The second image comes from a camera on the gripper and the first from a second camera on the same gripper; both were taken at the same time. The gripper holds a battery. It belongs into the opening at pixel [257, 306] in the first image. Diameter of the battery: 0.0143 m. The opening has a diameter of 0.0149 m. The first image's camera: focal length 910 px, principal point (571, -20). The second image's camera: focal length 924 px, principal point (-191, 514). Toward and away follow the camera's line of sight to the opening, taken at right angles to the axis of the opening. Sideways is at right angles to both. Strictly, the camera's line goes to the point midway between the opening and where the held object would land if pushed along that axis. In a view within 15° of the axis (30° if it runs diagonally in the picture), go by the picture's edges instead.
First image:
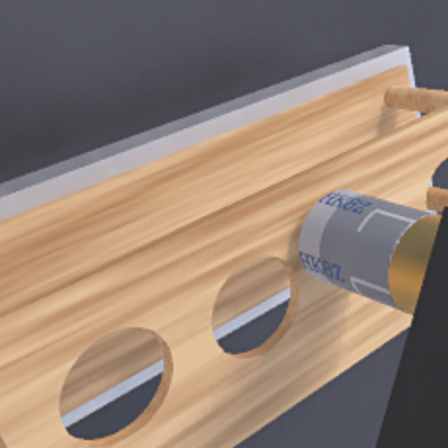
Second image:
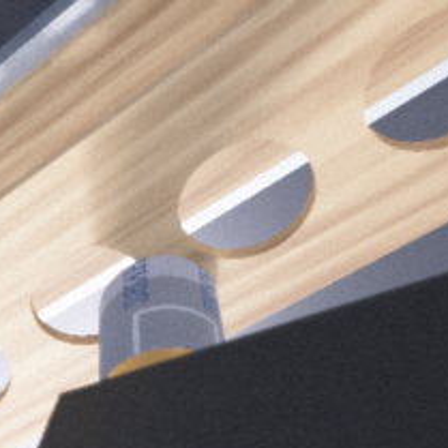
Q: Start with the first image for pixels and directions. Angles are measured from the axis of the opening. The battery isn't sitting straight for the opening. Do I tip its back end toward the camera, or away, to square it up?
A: Toward

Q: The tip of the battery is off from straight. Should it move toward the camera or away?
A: away

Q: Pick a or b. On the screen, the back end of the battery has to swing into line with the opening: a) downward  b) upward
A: b

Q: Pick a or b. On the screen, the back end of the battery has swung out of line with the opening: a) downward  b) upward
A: a

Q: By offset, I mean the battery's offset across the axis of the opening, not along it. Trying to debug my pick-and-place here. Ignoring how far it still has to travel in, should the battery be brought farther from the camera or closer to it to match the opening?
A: Closer

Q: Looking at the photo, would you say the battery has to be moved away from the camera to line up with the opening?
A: No
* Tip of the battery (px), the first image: (335, 234)
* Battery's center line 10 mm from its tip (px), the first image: (376, 247)
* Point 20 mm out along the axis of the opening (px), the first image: (341, 339)
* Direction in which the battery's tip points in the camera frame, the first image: [-0.79, -0.04, 0.61]
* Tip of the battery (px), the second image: (157, 305)
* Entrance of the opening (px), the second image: (245, 202)
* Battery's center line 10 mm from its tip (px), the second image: (160, 348)
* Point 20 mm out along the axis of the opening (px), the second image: (272, 294)
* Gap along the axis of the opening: 1 mm
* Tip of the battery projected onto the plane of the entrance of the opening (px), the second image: (156, 298)
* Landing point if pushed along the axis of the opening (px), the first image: (329, 232)

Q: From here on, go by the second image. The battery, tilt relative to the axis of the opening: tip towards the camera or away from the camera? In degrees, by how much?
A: 2° away
